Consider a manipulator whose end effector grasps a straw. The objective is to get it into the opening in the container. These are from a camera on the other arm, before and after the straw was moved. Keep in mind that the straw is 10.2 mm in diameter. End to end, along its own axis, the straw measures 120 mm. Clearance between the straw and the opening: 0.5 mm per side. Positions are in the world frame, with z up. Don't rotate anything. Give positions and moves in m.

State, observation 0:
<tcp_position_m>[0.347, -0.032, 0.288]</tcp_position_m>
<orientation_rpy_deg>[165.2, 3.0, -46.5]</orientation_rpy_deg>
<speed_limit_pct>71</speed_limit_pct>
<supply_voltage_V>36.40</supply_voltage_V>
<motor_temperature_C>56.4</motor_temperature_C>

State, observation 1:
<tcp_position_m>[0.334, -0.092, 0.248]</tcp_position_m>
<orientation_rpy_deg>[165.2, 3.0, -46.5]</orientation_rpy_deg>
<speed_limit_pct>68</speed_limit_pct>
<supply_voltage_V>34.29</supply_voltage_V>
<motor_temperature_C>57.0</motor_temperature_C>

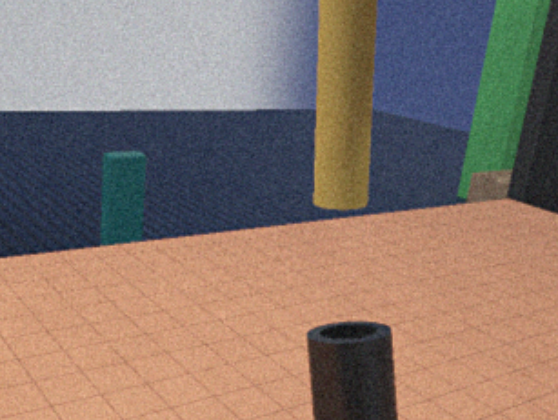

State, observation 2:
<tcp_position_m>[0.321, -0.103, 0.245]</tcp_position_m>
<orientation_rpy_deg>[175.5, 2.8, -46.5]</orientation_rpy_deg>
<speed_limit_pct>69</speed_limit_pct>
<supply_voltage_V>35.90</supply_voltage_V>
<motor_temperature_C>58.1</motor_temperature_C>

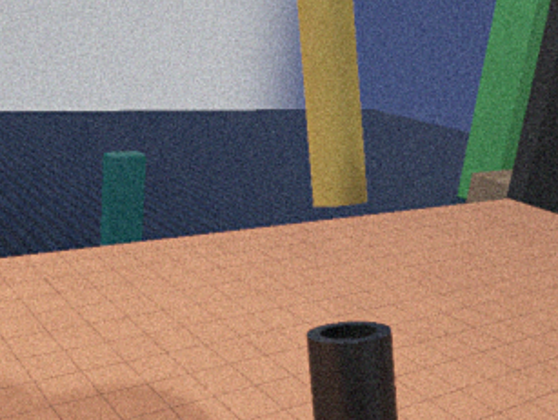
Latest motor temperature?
58.1 C
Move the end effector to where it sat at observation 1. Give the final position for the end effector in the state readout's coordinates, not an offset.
[0.334, -0.092, 0.248]
